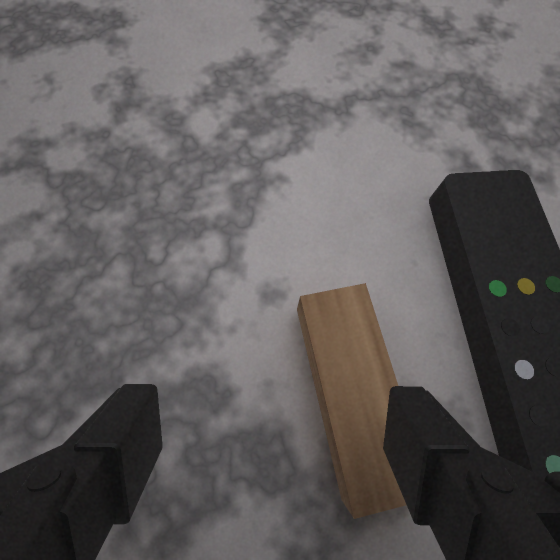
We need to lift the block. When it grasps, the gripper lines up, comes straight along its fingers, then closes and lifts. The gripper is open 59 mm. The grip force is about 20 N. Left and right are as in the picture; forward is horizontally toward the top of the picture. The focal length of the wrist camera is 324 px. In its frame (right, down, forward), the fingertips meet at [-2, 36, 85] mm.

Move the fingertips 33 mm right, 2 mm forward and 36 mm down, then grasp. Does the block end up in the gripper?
Yes.

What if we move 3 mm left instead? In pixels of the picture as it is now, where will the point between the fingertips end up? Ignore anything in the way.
[262, 418]

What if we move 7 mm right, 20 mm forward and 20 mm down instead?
[295, 351]

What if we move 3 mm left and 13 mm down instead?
[264, 415]

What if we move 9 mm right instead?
[309, 418]

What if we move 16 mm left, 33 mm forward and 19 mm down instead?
[227, 313]

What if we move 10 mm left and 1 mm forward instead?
[234, 415]

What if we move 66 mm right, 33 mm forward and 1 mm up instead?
[495, 296]
